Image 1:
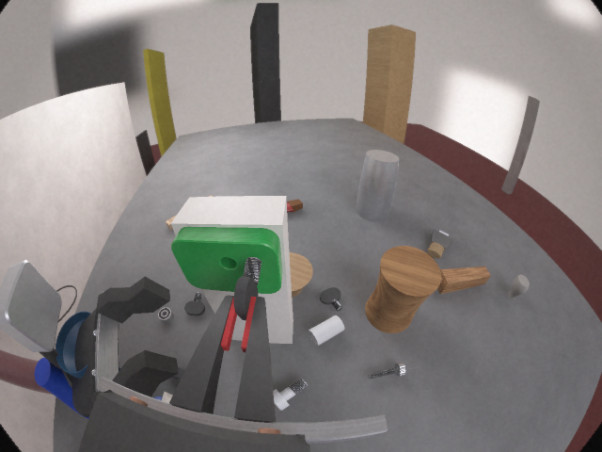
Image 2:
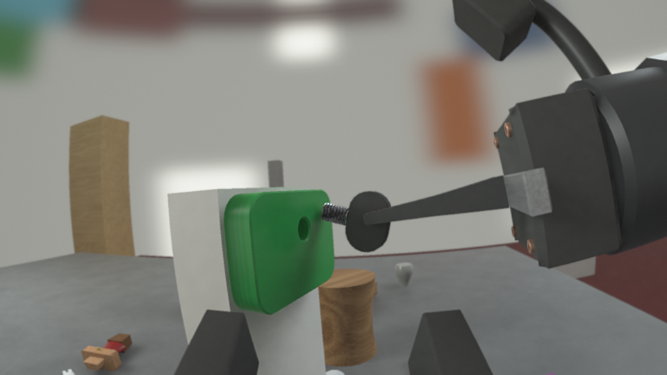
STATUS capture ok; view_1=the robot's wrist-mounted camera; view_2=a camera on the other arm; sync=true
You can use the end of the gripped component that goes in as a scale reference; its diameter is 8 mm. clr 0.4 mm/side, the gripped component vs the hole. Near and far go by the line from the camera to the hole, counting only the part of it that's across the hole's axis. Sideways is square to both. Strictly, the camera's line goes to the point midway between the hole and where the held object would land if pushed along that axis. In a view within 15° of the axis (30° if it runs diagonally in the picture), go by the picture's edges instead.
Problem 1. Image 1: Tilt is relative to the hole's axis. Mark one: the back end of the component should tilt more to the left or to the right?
left

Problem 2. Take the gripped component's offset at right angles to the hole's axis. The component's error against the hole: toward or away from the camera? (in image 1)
Toward

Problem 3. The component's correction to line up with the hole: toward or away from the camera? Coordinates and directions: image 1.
Away

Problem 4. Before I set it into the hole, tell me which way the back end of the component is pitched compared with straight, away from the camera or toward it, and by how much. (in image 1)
Away from the camera by 13.7°

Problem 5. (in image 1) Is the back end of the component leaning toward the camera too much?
No

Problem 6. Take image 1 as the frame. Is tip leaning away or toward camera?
toward

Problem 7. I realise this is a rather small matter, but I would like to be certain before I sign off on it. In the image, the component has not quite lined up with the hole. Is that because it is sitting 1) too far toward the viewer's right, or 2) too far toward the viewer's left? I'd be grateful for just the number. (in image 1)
1

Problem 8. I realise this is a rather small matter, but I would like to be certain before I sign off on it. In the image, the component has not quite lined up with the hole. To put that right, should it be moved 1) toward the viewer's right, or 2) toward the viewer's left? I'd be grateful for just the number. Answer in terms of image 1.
2

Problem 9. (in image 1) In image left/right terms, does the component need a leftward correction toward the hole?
Yes
